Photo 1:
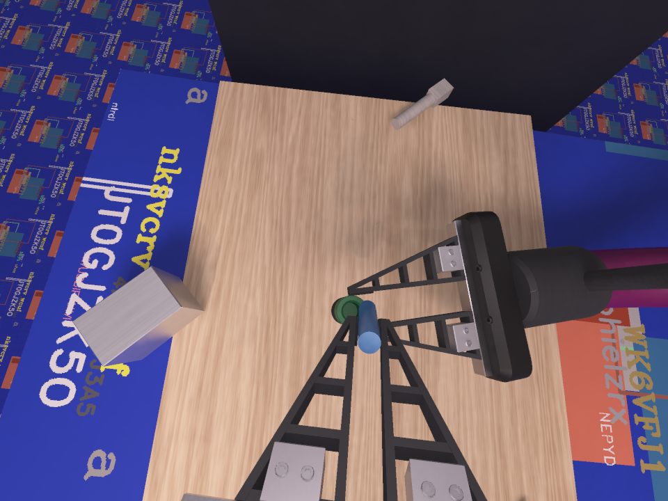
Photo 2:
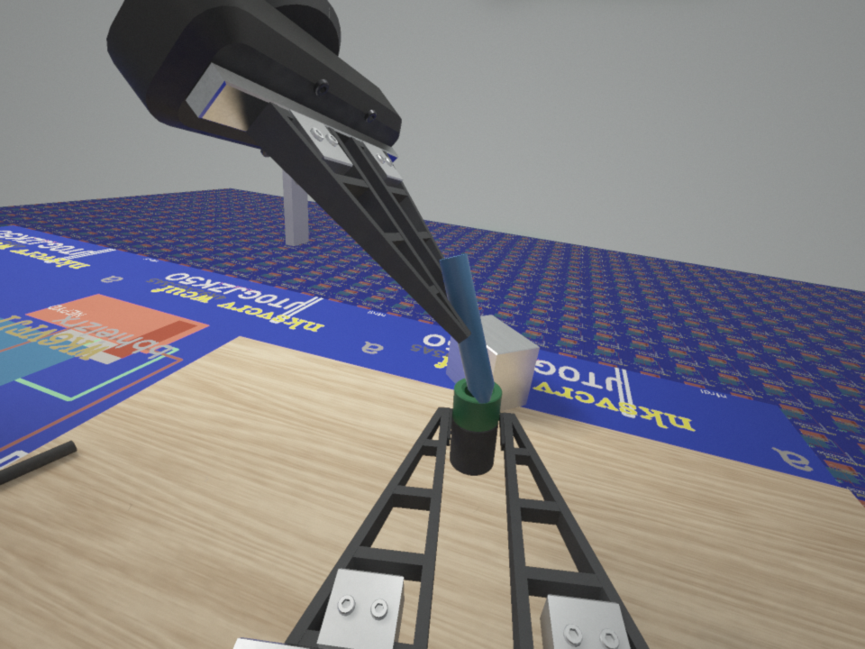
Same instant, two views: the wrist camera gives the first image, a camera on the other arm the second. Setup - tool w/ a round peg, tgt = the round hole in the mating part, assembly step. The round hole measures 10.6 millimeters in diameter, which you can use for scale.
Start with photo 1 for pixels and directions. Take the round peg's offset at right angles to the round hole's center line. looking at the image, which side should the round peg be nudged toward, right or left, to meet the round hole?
left
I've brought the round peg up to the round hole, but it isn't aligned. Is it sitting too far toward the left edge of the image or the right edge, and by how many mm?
The right edge, 9 mm
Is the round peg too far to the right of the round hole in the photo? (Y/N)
Y
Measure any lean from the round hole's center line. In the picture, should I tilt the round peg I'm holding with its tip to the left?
Yes
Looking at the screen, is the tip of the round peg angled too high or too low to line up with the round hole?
Too high
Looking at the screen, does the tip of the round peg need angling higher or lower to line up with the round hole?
Lower
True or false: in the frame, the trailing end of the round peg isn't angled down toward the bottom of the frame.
False
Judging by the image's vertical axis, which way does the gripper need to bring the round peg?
Down
